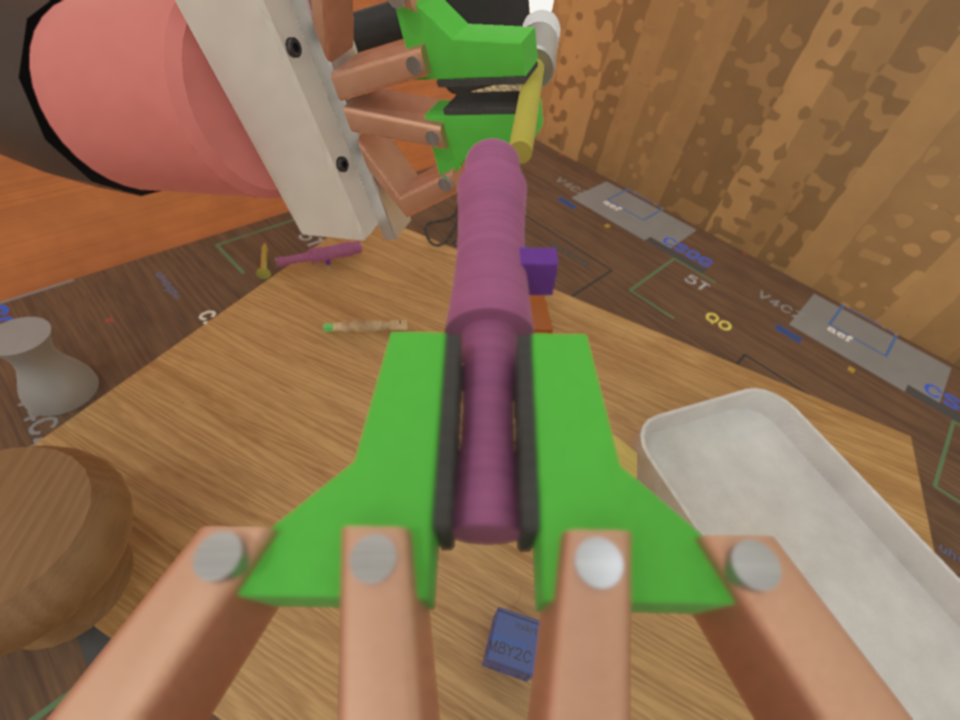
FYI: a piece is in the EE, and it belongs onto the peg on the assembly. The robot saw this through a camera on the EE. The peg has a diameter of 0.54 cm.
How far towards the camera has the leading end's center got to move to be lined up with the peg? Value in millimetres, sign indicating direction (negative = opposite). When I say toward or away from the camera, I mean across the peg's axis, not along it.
-0.7
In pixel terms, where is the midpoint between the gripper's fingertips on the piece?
[488, 354]
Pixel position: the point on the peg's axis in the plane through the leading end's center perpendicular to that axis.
[516, 171]
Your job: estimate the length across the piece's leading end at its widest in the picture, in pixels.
54 px
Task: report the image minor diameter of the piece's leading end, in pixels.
48 px
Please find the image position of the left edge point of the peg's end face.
[508, 150]
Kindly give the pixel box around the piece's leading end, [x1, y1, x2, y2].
[465, 137, 519, 186]
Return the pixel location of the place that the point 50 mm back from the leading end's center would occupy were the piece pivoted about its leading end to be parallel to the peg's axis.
[450, 346]
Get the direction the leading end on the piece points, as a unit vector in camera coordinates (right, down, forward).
[0.02, -0.81, 0.59]
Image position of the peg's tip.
[520, 152]
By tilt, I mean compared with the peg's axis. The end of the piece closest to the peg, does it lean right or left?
It leans left.
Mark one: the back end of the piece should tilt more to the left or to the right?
left
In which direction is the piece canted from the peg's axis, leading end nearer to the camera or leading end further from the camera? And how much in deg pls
nearer, 1°
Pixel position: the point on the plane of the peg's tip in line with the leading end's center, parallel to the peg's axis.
[496, 144]
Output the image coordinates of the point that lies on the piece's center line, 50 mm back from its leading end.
[488, 355]
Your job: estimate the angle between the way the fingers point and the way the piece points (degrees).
3°
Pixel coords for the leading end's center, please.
[492, 163]
